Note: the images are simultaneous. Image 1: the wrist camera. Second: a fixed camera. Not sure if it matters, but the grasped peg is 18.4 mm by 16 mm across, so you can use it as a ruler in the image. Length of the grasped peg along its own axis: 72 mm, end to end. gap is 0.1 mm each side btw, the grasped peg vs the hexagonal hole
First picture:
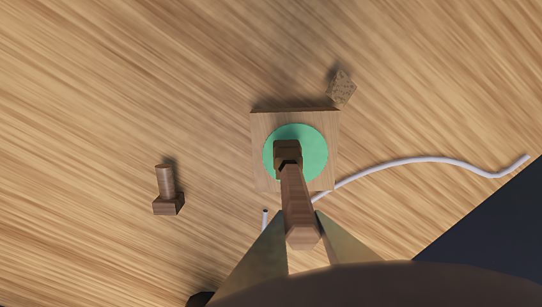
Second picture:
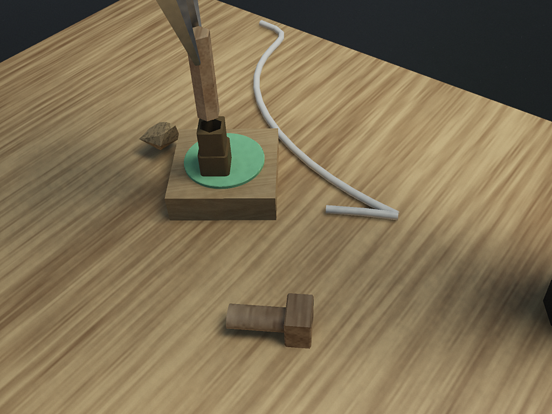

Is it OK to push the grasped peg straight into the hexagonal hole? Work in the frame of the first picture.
Not yet. Move the grasped peg 1.1 mm left. Then push it straight in.
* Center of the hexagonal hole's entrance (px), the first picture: (289, 168)
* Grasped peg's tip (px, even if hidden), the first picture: (291, 172)
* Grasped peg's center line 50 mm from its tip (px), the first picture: (298, 211)
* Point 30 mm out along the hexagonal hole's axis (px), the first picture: (292, 186)
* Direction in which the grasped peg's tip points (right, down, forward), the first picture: [0.00, -0.37, 0.93]
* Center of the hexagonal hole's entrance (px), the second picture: (210, 125)
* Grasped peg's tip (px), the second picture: (208, 115)
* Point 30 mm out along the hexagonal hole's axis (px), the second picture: (206, 93)
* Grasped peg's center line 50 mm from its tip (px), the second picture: (201, 59)
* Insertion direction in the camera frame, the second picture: [0.03, 0.70, 0.72]
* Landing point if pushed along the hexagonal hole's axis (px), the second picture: (210, 124)
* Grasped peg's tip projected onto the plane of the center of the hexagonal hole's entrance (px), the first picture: (290, 168)
